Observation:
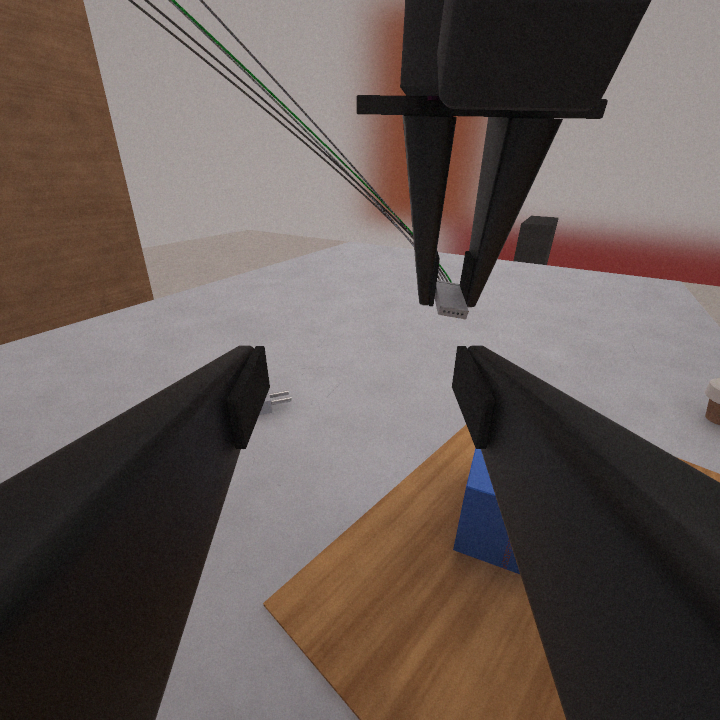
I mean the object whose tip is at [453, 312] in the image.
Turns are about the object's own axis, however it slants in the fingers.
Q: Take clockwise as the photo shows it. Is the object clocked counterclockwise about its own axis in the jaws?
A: no

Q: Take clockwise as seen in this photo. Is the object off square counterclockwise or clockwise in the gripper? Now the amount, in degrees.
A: clockwise, 8°

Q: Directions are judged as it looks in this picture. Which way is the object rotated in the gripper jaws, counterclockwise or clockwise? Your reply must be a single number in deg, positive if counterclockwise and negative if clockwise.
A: -8

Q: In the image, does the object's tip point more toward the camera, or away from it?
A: toward
